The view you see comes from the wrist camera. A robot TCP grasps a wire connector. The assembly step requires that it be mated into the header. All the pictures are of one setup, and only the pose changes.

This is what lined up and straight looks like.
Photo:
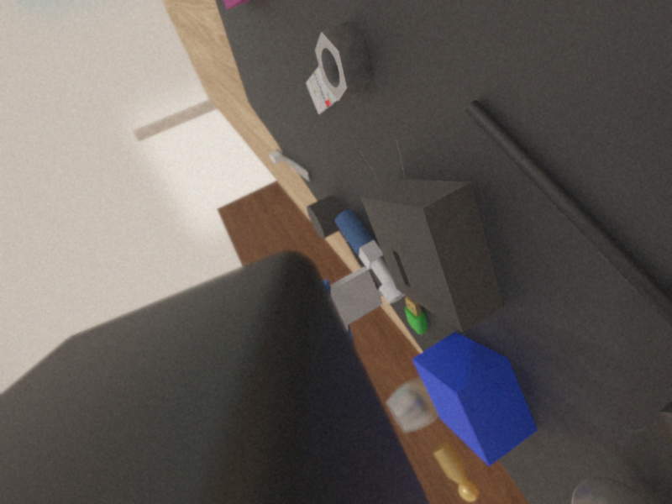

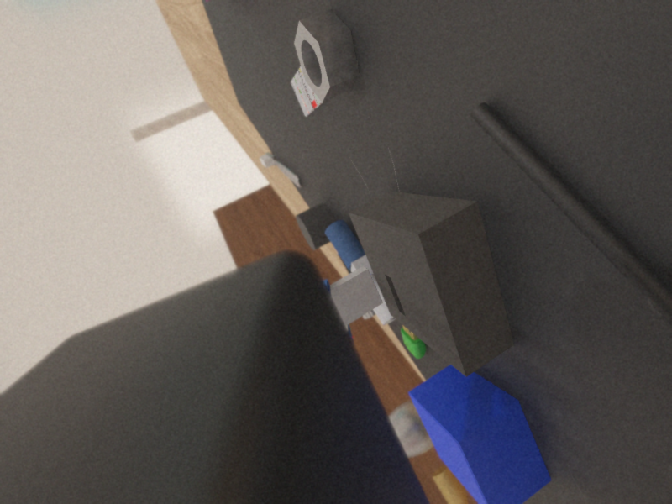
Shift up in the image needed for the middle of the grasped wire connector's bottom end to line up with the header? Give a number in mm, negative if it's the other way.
-10

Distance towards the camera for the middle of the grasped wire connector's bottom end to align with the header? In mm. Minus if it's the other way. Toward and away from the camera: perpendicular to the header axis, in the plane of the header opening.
18

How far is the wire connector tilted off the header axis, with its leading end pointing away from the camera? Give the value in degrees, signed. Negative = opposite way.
-1.9

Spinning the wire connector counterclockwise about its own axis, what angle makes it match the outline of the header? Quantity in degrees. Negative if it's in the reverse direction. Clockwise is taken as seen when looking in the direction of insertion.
0.0

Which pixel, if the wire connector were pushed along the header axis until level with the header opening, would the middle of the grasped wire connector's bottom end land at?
(376, 283)

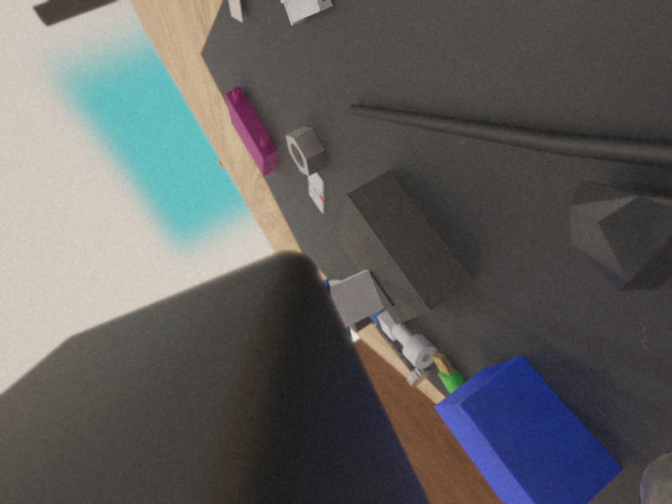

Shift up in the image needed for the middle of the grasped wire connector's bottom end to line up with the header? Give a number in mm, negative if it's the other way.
-2

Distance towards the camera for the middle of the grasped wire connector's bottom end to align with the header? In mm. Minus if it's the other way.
-1

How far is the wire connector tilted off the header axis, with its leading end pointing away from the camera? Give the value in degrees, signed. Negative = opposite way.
4.4

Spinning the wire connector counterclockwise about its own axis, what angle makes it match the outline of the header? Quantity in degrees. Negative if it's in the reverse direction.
19.2

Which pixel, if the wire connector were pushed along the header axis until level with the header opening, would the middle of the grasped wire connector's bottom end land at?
(380, 285)

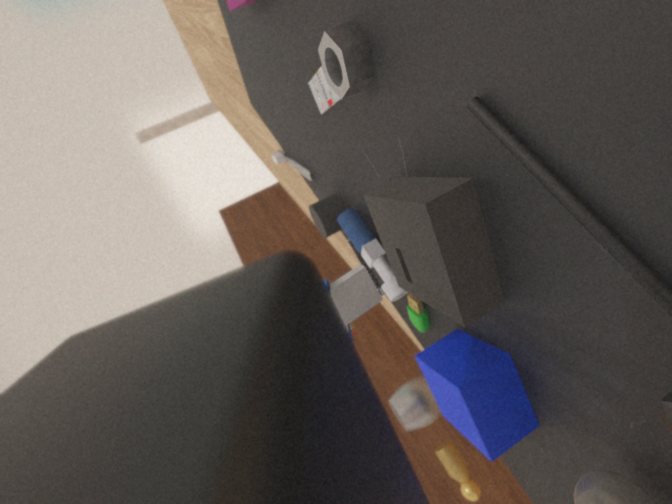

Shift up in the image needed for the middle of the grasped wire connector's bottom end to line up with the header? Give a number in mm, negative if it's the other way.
-1

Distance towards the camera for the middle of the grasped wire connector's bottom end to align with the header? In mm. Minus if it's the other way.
-2

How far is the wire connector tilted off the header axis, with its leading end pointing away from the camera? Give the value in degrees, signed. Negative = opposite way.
-2.9

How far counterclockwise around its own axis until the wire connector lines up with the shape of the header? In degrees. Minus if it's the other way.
0.4

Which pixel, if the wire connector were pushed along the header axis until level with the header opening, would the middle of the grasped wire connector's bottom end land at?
(404, 263)

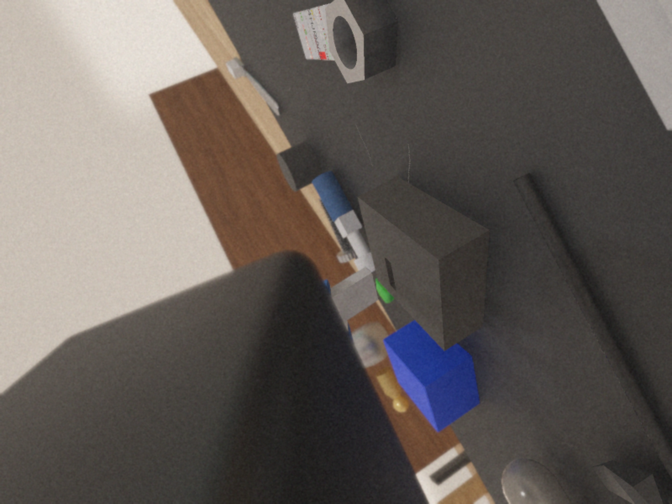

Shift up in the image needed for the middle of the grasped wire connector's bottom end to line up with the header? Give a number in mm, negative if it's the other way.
-1

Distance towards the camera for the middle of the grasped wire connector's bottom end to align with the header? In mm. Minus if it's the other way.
2

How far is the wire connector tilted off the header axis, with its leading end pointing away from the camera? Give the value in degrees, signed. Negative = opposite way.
2.1

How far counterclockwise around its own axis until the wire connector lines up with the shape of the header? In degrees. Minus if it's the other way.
1.0

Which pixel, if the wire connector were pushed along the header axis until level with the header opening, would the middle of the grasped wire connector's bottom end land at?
(388, 274)

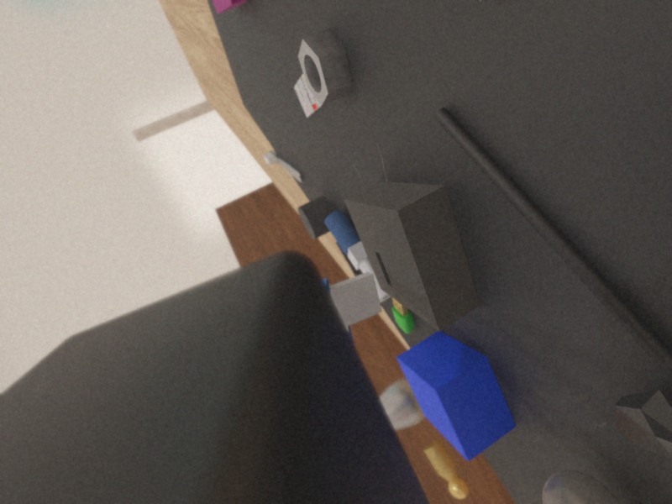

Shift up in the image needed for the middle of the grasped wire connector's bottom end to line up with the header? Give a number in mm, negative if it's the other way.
8

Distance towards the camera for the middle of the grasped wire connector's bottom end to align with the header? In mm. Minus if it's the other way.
-2

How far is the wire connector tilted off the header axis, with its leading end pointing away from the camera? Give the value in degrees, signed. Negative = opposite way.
7.0

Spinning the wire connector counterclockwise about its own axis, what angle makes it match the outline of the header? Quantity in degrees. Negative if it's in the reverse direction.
-4.0

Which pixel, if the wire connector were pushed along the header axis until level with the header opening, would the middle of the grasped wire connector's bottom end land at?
(392, 281)

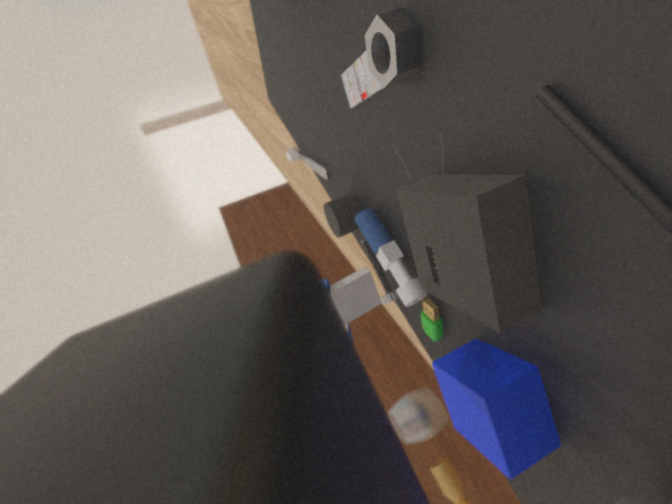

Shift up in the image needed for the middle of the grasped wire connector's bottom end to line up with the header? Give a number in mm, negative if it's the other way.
-4

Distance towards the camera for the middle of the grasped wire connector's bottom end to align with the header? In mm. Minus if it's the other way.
8

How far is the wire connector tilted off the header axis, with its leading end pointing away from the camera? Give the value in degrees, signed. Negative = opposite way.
-2.5

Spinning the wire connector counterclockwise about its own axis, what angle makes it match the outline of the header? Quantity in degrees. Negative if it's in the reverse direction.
8.8

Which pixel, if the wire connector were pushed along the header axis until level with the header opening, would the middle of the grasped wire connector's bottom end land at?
(422, 262)

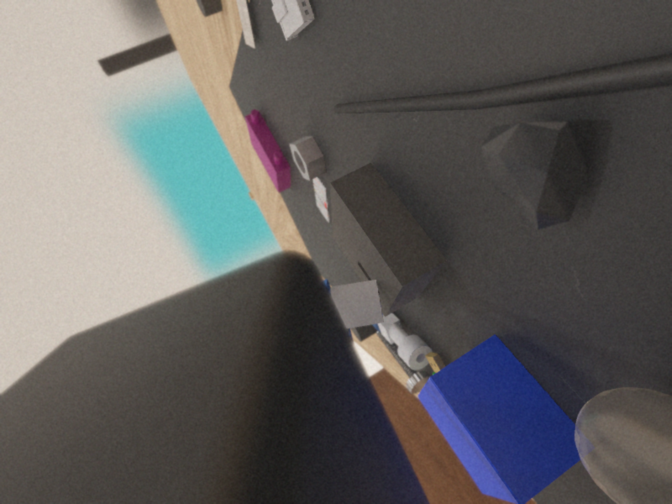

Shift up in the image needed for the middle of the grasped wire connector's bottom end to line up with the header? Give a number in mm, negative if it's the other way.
13

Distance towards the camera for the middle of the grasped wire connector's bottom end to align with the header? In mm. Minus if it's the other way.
-11

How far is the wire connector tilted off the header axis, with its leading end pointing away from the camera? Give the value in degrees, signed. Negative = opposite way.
-4.8

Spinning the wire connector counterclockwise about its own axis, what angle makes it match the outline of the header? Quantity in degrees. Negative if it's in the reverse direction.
16.8

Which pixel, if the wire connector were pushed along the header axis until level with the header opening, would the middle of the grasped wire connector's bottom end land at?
(385, 296)
